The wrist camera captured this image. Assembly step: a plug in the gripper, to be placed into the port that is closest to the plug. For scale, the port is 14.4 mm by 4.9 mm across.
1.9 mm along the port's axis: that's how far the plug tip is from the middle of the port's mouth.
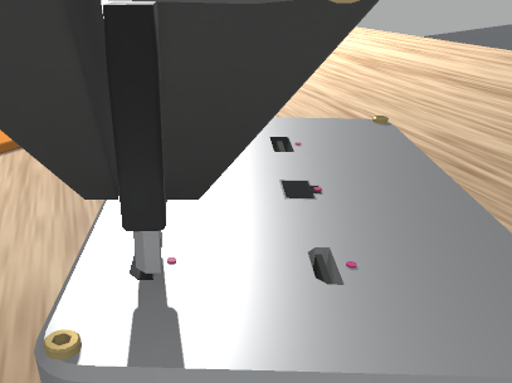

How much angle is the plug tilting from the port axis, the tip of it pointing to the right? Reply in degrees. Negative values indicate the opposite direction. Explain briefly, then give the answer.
Tip at [149, 256]
30 mm back along its center line: [137, 86]
If it were straight, that would be at [140, 87]
The difference has a component of 3.0 px to the left
At about 6.42 px/mm, that's 3.0 / 6.42 = 0.5 mm
Its back end leans asin(0.5 / 30) = 1° that way, so its tip points to the right
Final answer: 1
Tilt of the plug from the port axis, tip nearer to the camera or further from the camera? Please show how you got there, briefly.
If it were straight, the plug would be seen about 61° from end-on
It's seen about 63° from end-on
Its back end leans 63 - 61 = 2° further from the camera, so its tip points nearer to the camera
Final answer: Nearer
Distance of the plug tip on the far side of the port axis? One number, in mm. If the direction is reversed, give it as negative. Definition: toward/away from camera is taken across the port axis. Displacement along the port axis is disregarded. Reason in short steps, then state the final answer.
Tip at [149, 256], port at [144, 260]
Gap along the axis ≈ 1.9 mm
Pushed straight in, it lands at [150, 265]
Its miss has a component of 4.8 px nearer to the camera
Scale that way ≈ 2.56 px/mm
Offset = 4.8 / 2.56 = 1.9 mm
Final answer: -1.9
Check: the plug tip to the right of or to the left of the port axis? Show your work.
Tip at [149, 256], port at [144, 260]
Gap along the axis ≈ 1.9 mm
Pushed straight in, it lands at [150, 265]
Its miss has a component of 5.1 px to the right
Scale that way ≈ 5.2 px/mm
Offset = 5.1 / 5.2 = 1.0 mm
Final answer: Right
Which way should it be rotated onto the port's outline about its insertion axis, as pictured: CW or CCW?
CW
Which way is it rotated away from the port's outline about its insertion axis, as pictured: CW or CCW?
CCW
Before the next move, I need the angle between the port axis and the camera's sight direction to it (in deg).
61 deg
